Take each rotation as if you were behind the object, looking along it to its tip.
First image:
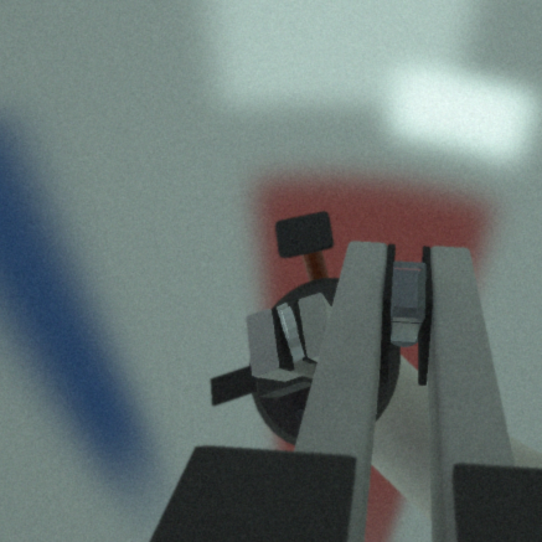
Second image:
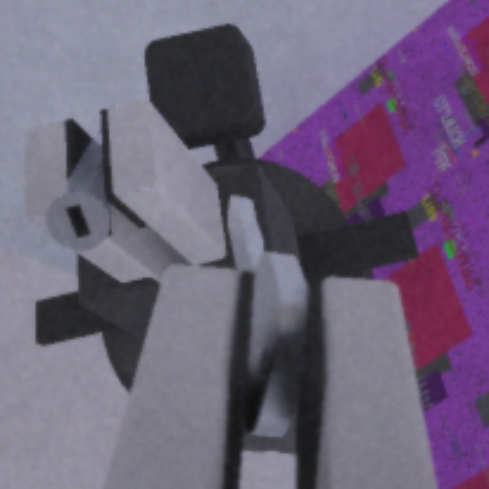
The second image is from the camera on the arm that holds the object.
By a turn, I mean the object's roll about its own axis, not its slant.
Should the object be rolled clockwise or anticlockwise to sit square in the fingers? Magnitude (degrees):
anticlockwise, 9°

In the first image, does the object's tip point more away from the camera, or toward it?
toward
